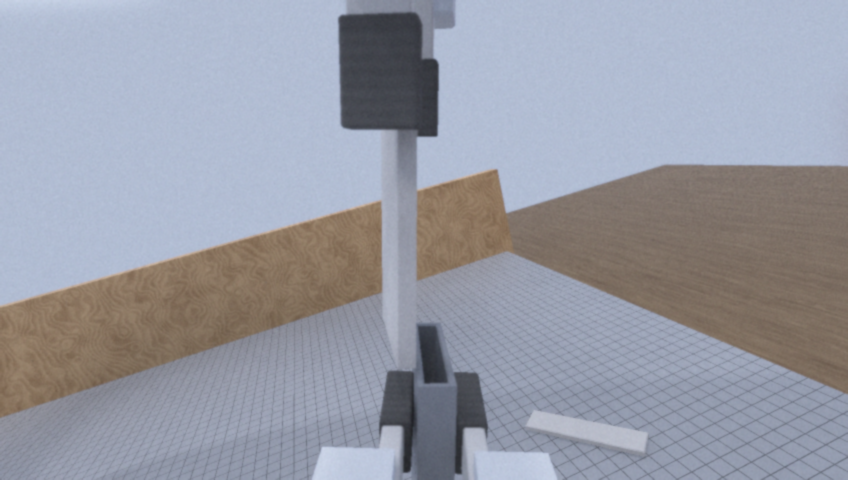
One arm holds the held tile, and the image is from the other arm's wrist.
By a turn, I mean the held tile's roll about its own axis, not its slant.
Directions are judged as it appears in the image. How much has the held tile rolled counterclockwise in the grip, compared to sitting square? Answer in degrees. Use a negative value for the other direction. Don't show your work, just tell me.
18
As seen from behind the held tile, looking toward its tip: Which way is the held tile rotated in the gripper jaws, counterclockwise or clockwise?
Counterclockwise
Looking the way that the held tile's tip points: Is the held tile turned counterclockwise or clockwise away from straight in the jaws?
Counterclockwise
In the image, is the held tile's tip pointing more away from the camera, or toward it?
Away
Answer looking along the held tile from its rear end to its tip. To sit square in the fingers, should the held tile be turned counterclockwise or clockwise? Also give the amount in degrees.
Clockwise, 18°
